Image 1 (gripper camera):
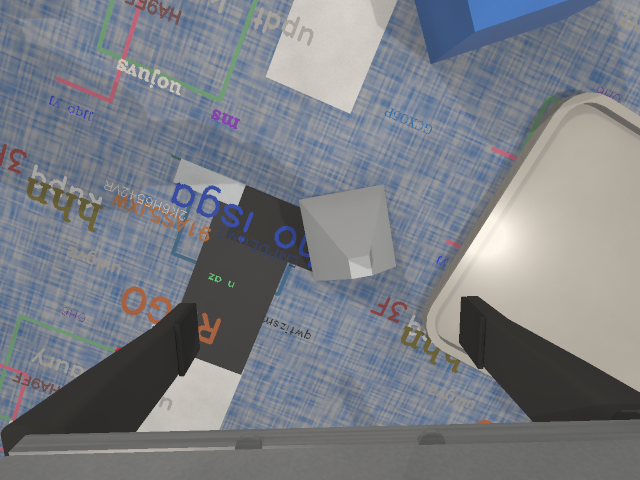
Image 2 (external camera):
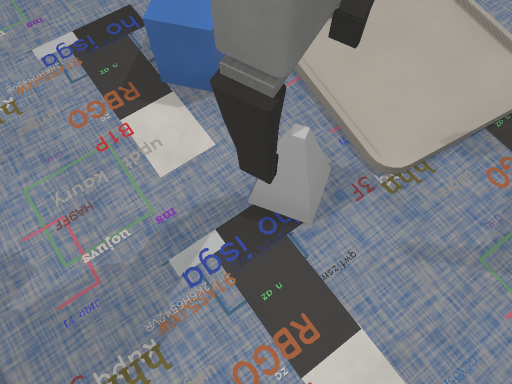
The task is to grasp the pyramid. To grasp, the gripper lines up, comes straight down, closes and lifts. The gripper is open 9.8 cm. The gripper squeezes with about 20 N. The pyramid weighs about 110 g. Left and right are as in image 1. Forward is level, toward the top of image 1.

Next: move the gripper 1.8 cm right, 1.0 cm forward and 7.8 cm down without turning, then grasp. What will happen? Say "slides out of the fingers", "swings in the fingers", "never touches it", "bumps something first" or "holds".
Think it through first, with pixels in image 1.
Open fingertips: (268, 251) and (447, 247)
Their height above the table: 6.7 cm
Way in: clear.
The fingers overlap it by 2.0 cm from their tips.
Width at the pads: 2.3 cm
Once gripped, the pads press on it about 15° from head-on.
Weight: about 110 g
Center of mass: (351, 241), 0.4 cm horizontally from the middle of where it's gripped
The pads can hold that.
Answer: holds
